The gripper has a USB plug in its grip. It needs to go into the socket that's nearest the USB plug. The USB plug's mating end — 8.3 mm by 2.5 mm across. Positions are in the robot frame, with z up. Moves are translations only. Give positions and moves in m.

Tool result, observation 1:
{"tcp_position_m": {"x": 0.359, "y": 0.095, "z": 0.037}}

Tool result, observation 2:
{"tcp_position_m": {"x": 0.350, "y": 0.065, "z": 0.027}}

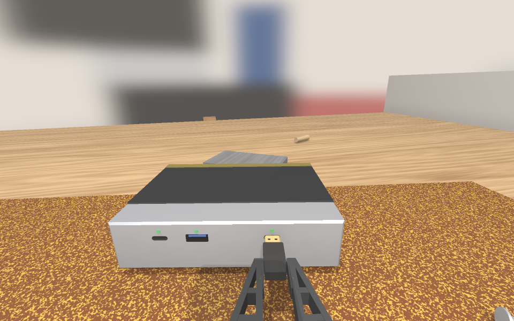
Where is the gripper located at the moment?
{"x": 0.350, "y": 0.065, "z": 0.027}
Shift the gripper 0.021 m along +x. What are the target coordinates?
{"x": 0.371, "y": 0.065, "z": 0.027}
